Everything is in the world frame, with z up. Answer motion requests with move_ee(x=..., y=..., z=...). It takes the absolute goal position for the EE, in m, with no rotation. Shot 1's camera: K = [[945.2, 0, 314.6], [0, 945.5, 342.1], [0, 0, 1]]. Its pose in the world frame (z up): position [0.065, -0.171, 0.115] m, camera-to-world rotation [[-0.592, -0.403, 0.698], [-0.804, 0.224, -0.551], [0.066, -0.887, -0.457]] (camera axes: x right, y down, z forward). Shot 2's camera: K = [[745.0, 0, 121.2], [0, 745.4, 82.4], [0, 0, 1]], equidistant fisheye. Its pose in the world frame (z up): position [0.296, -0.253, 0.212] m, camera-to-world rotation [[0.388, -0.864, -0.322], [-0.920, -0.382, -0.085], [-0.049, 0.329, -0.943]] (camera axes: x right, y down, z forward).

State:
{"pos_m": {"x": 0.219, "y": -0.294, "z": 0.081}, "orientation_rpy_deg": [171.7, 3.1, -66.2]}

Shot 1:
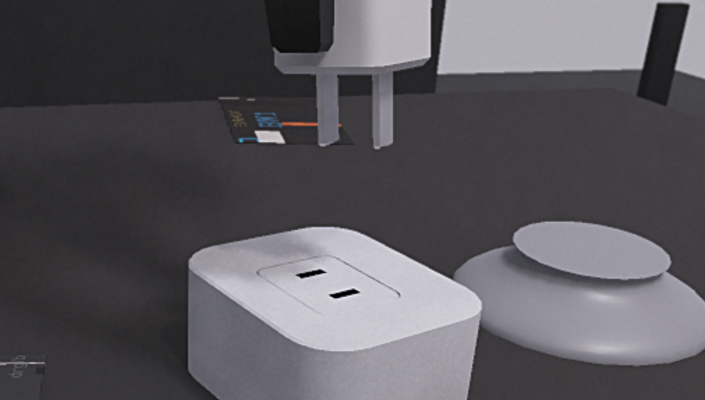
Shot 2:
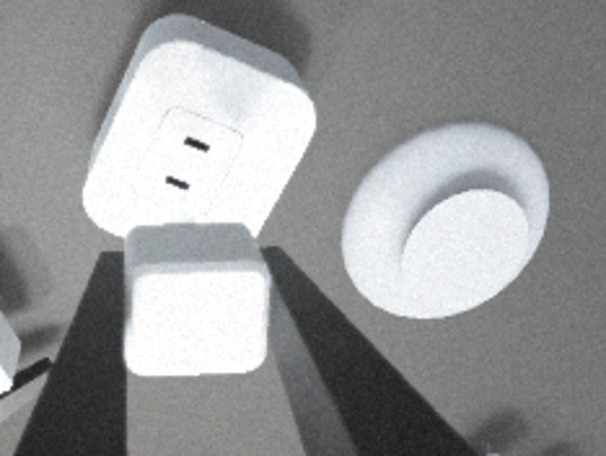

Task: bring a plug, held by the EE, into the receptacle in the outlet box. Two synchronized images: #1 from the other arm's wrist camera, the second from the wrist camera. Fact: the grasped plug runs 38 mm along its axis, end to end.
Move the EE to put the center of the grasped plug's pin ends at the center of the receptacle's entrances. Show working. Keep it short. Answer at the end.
Now at {"x": 0.219, "y": -0.294, "z": 0.081}
Move by {"x": 0.005, "y": 0.000, "z": -0.034}
x: 0.219 + 0.005 = 0.224
y: -0.294 + 0.000 = -0.294
z: 0.081 - 0.034 = 0.047
Final answer: move_ee(x=0.224, y=-0.294, z=0.047)

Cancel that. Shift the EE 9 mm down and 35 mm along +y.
move_ee(x=0.219, y=-0.259, z=0.072)
